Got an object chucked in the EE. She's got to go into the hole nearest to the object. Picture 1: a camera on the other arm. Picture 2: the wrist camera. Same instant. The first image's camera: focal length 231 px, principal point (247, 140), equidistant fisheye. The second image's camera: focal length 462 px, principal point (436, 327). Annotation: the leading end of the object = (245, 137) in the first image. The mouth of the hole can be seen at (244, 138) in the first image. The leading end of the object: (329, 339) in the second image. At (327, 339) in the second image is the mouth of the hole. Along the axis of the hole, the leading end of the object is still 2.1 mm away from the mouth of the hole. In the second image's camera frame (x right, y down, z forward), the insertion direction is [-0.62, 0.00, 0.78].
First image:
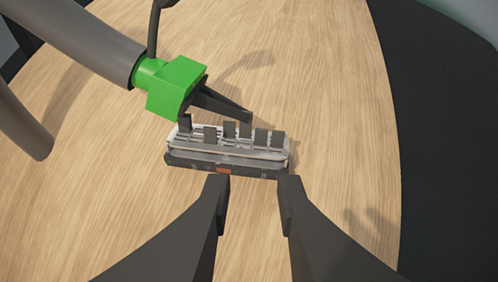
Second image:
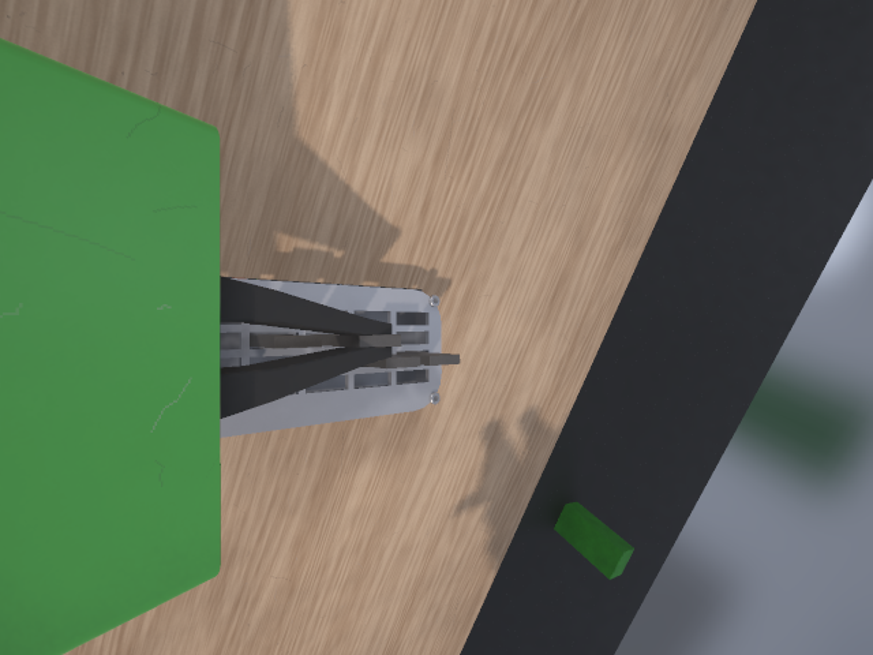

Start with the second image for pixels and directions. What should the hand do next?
It's lined up and straight, so slide it straight in.
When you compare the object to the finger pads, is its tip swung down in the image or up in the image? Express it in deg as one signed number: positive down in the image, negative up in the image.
0
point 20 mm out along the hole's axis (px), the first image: (245, 127)
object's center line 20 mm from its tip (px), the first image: (245, 125)
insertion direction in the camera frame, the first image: [-0.05, 0.80, 0.59]
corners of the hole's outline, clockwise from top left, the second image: (305, 332), (348, 331), (348, 346), (305, 347)
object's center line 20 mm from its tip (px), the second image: (350, 340)
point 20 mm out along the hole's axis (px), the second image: (348, 340)
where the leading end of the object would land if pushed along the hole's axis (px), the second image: (327, 339)
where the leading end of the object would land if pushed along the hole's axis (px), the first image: (244, 138)
